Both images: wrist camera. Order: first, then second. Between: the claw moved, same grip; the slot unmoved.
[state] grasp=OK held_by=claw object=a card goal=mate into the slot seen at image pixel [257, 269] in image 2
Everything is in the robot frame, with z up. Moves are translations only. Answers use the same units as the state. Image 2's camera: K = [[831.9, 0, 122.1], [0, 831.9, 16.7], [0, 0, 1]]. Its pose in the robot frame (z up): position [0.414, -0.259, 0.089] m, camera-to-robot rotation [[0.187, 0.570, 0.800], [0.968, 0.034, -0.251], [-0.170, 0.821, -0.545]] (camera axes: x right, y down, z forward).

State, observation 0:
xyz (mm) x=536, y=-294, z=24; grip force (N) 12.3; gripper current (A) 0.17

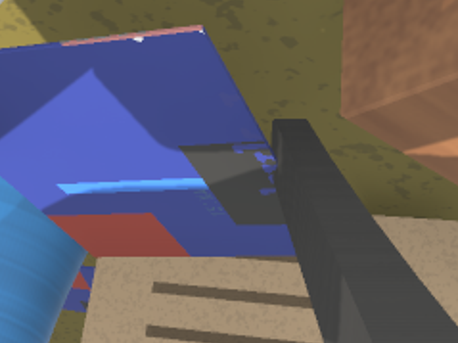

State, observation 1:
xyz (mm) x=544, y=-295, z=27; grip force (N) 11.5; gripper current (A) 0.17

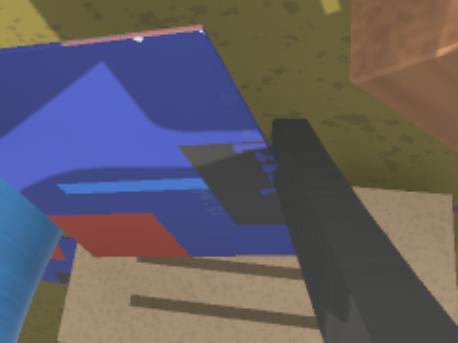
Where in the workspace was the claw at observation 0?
x=536, y=-294, z=24
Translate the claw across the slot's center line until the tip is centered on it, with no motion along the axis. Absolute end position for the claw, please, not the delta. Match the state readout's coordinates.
x=544, y=-284, z=27
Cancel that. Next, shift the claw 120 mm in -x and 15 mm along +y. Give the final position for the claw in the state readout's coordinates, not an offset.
x=424, y=-280, z=27
